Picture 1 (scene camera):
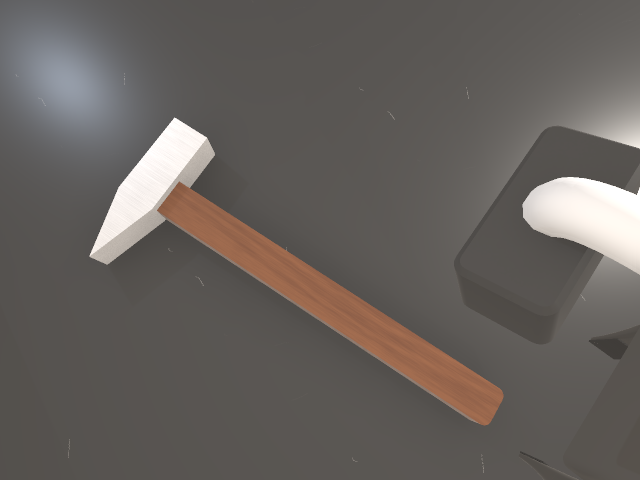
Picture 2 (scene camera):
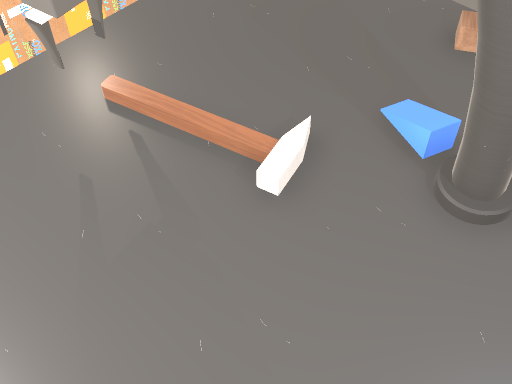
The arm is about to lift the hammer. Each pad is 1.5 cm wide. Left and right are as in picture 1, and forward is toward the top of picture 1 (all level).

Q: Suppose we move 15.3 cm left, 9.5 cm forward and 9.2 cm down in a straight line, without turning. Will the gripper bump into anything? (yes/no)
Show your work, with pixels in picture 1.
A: Path of the gripper's tip: (567, 404) to (281, 256)
Height above the table: 7.2 cm to -2.0 cm
After 16.0 cm, a finger hits the table at (346, 235).
Answer: yes
